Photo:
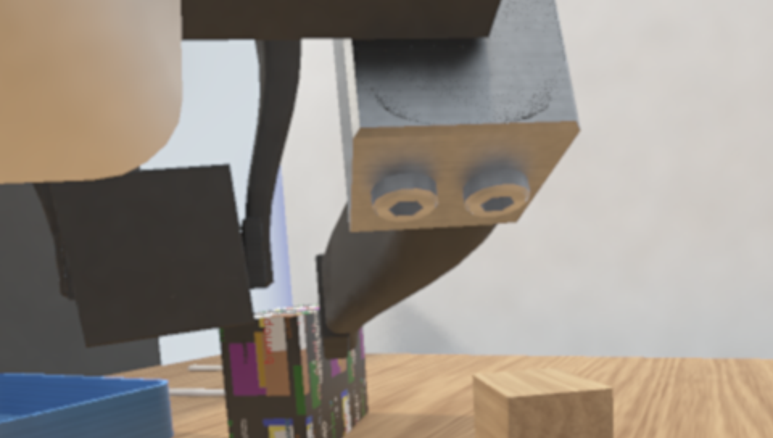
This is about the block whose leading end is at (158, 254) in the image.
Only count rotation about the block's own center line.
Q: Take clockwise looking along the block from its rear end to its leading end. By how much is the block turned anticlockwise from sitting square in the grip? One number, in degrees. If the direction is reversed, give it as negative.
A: -4.0

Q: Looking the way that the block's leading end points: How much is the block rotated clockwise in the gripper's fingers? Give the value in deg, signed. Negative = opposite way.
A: +4.0

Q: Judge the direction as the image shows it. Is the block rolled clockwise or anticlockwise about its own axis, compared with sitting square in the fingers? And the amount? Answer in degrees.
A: anticlockwise, 4.0°
